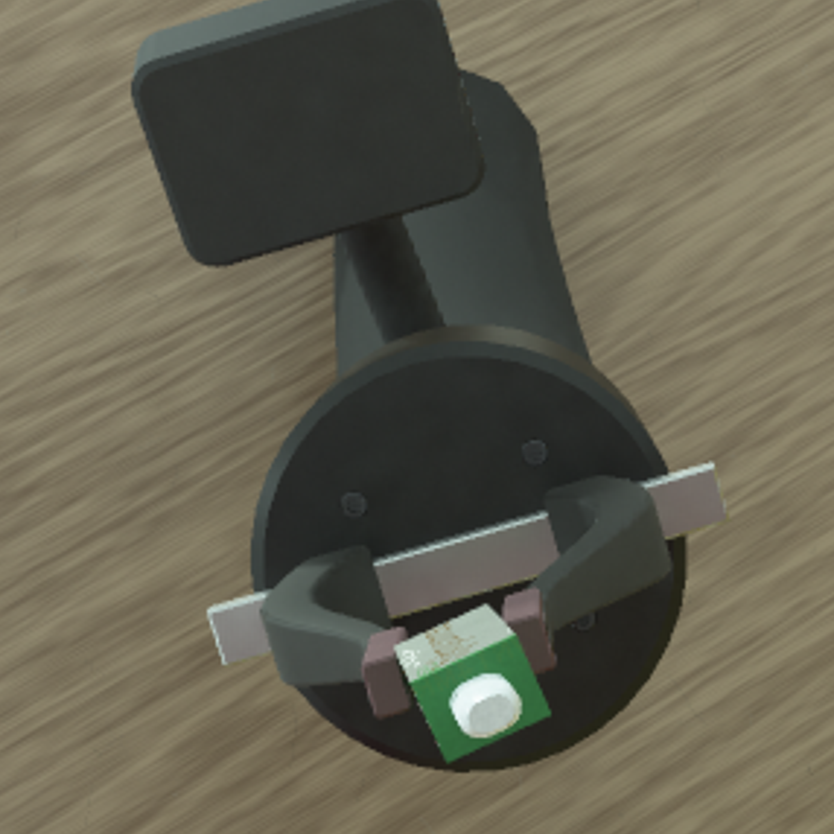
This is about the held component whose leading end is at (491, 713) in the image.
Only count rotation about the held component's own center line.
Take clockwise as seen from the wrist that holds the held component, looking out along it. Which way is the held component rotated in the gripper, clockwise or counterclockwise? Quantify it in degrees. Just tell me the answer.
8 degrees clockwise
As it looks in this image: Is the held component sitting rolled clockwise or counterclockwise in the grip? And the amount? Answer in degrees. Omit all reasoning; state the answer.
8 degrees counterclockwise
